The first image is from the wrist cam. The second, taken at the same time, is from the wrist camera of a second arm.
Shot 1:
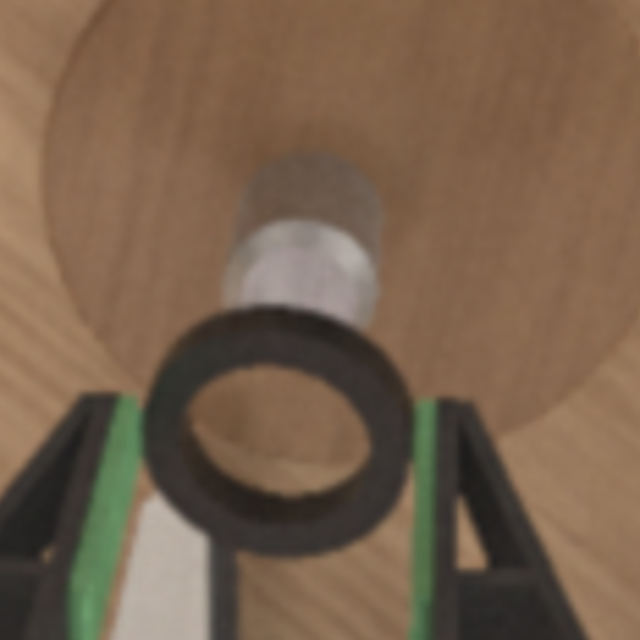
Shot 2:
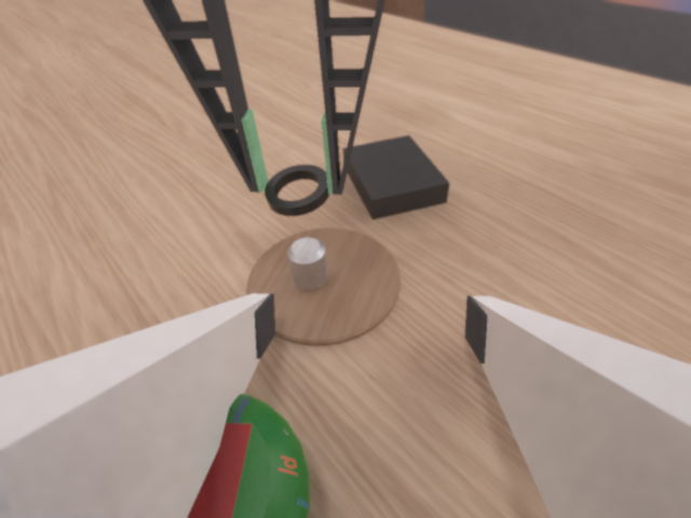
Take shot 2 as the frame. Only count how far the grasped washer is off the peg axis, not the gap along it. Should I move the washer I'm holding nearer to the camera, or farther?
I should move it nearer.

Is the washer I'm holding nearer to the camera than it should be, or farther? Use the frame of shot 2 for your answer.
It's farther than it should be.

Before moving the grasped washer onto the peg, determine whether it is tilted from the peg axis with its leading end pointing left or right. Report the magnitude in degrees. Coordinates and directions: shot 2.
Right, 7°

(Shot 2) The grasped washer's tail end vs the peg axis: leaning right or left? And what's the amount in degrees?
Left, 7°

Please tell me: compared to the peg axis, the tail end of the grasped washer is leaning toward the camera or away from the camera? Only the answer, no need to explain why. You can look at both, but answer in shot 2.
Toward

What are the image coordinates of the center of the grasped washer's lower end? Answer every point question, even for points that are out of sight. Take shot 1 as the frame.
[283, 416]

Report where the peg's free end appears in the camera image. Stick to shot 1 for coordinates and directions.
[298, 300]

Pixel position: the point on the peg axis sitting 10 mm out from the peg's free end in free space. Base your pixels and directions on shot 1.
[292, 351]

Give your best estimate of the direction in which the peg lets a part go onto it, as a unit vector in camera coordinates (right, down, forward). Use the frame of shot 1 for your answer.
[-0.01, -0.27, 0.96]

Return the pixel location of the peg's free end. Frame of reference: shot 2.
[305, 247]

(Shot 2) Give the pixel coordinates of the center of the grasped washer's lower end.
[299, 194]

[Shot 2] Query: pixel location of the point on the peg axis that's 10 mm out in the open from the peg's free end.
[302, 229]

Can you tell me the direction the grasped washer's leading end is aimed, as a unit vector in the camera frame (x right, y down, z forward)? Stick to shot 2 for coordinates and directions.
[0.16, 0.63, 0.76]

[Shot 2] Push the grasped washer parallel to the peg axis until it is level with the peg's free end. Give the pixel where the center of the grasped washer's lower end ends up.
[307, 243]

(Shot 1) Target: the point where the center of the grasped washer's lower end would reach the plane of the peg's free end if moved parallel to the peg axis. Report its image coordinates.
[301, 278]

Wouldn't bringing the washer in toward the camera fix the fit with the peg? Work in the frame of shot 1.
No

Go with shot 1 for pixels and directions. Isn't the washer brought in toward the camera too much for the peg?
Yes
